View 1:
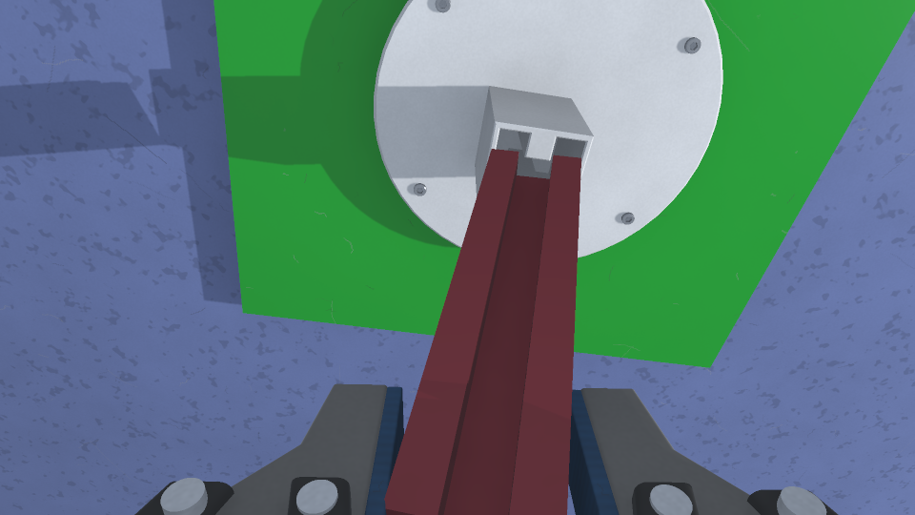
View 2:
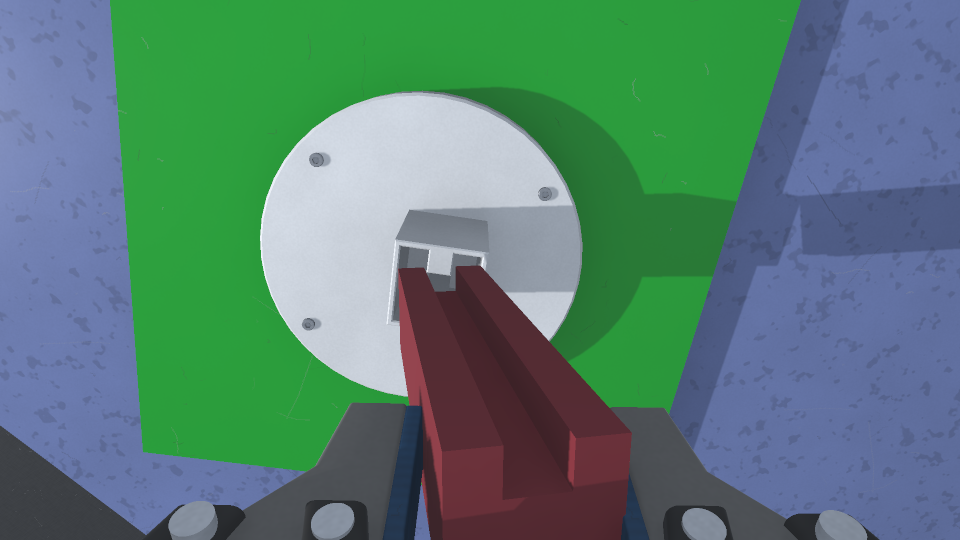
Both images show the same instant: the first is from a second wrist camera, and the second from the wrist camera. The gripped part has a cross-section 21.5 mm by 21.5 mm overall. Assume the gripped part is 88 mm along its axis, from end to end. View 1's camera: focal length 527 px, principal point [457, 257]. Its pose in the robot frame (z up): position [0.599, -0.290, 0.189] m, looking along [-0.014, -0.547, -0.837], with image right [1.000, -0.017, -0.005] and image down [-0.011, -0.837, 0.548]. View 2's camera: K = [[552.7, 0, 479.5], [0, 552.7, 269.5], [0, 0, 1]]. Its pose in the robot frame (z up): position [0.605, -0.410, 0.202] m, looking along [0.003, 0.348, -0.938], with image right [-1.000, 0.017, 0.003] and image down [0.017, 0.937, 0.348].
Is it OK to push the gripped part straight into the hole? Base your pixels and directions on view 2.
Not yet. Swing the gripped part's tail end 10° left and 9° to the far side, pivoting on its tip. Roll it 7° clockwise, as seen from its tail end. Shift the gripped part 1.7 mm left. Then push it straight in.
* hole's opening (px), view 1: [533, 175]
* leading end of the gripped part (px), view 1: [531, 191]
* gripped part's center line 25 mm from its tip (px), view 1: [521, 253]
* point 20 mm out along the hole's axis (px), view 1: [543, 211]
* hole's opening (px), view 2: [436, 290]
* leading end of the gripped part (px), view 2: [440, 306]
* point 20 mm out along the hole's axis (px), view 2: [430, 320]
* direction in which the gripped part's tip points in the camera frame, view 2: [-0.19, -0.22, 0.96]
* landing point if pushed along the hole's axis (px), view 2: [442, 291]
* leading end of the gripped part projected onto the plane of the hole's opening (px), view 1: [527, 174]

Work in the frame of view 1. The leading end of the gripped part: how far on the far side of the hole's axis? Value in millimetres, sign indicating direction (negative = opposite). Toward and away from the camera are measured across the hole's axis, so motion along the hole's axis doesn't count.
-1.0

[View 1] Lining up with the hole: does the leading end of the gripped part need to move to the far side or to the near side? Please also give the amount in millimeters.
1.0 mm to the far side

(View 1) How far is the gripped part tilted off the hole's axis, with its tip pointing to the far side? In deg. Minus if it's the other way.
-4

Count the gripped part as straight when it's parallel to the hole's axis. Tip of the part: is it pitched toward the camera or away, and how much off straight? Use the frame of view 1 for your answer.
Toward, 4°
